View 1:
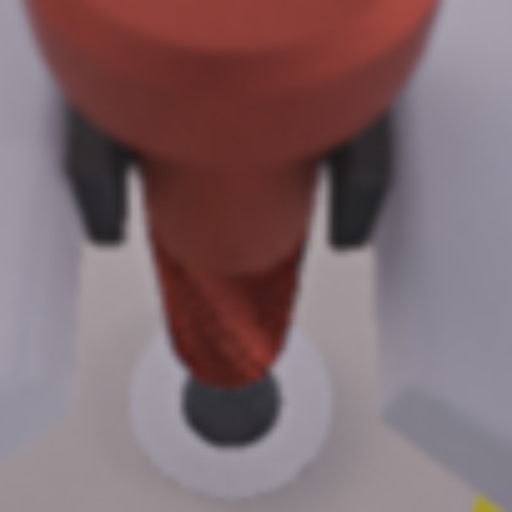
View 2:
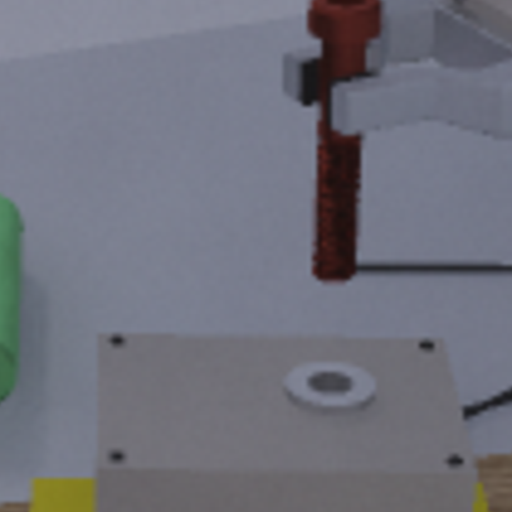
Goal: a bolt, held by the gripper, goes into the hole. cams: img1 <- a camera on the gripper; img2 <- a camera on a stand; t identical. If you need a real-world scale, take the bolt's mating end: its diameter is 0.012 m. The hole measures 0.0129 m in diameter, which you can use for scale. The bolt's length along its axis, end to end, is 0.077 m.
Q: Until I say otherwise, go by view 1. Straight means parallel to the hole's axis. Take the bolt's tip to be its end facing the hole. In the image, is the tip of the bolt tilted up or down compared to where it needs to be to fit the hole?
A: down
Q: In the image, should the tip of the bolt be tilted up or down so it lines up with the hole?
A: up
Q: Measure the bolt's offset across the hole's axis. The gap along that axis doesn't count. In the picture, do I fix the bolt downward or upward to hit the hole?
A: Fix it downward in the picture.
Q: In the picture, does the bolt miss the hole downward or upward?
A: It misses upward in the picture.
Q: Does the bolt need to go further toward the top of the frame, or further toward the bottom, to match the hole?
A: Further toward the bottom
